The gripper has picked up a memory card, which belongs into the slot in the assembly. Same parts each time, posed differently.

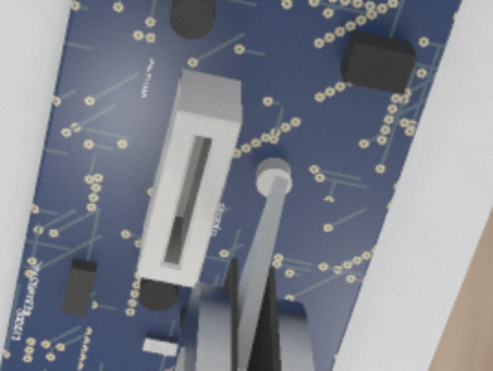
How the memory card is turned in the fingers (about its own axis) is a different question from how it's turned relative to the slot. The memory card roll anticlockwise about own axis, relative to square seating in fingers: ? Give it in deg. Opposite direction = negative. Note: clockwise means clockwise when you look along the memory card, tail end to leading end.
1.0

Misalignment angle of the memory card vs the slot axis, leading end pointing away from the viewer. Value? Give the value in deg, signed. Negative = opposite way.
-9.7

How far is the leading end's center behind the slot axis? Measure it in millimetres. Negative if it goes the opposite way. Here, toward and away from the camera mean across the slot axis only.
3

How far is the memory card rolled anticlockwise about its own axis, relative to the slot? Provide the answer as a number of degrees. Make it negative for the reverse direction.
0.0

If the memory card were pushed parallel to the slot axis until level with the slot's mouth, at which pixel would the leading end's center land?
[263, 218]

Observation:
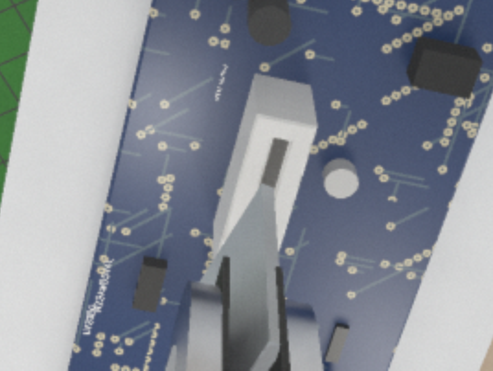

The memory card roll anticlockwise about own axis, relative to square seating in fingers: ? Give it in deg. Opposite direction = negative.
-14.4

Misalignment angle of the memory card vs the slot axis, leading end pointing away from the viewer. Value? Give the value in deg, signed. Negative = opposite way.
0.0

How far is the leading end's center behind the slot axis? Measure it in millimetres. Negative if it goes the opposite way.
2

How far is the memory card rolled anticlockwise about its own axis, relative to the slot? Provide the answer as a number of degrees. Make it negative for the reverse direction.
-14.4

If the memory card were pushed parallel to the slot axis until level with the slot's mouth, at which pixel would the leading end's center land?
[231, 212]

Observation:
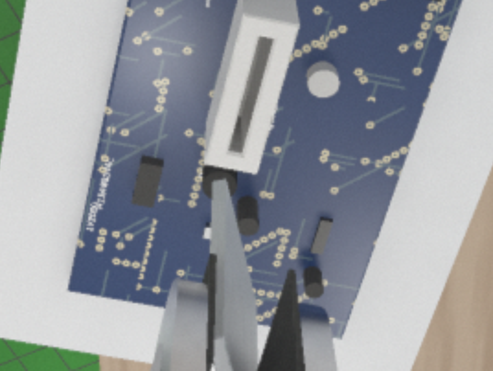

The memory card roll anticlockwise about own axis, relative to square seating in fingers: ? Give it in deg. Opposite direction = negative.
25.2

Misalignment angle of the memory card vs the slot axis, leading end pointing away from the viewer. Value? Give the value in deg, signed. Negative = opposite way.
1.9

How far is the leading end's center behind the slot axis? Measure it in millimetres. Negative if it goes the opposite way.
11

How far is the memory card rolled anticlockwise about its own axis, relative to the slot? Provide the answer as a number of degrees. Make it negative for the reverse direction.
24.7

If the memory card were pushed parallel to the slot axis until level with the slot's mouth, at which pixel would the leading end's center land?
[234, 151]

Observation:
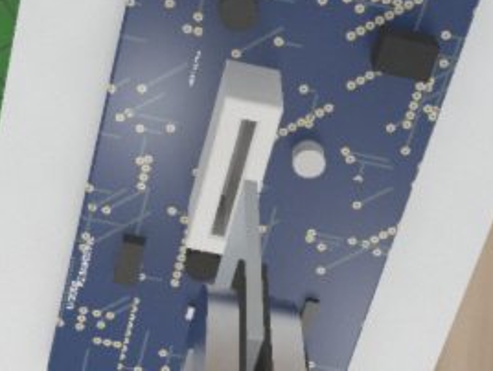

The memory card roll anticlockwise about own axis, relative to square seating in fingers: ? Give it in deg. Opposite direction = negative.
0.0

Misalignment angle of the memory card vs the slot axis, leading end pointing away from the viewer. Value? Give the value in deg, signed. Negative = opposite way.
0.0

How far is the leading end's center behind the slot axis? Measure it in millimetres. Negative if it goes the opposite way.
0

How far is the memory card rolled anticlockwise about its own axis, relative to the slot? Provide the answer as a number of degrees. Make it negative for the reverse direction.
0.0

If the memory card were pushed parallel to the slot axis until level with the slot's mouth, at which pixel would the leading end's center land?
[233, 181]

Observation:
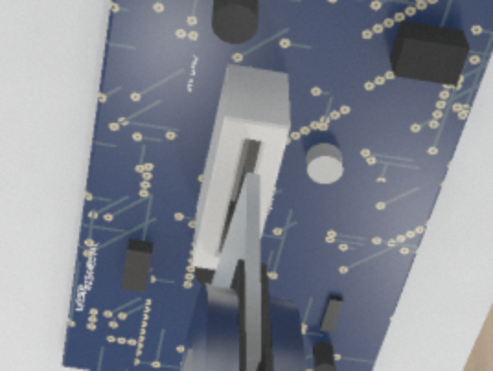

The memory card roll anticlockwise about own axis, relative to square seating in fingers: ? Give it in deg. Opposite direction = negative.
0.0

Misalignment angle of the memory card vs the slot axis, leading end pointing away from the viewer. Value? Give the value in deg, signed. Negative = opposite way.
0.4

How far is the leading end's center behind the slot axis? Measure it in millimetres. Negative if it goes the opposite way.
3

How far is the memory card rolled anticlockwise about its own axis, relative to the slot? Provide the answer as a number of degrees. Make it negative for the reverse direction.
-3.2

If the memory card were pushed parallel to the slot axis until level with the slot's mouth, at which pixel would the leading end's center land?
[235, 217]
